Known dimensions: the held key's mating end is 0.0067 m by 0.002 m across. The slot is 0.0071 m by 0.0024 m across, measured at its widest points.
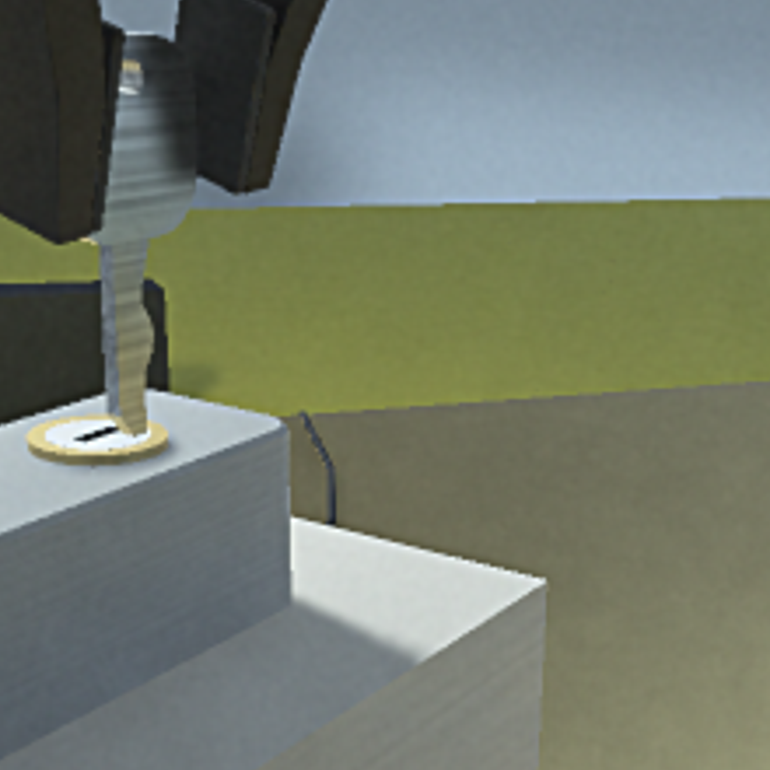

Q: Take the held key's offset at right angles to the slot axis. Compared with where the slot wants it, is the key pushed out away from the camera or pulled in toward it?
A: Pulled in

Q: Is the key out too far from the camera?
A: No

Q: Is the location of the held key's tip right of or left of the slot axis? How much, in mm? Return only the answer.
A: 4 mm right

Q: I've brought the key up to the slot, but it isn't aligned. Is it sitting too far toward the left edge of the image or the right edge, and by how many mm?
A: The right edge, 4 mm

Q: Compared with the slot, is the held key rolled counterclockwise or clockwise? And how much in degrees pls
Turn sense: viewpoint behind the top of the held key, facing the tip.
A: Hard to tell from this view: somewhere between 14 degrees clockwise and 15 degrees counterclockwise. I'd look again from closer, or from another side.
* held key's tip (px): [134, 433]
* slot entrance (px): [98, 434]
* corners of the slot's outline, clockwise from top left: [70, 439], [110, 426], [124, 429], [85, 442]
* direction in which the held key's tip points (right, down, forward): [-0.07, 0.91, 0.41]
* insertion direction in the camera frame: [-0.06, 0.91, 0.42]
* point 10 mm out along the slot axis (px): [92, 356]
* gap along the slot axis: 3 mm
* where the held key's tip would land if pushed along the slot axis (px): [135, 454]
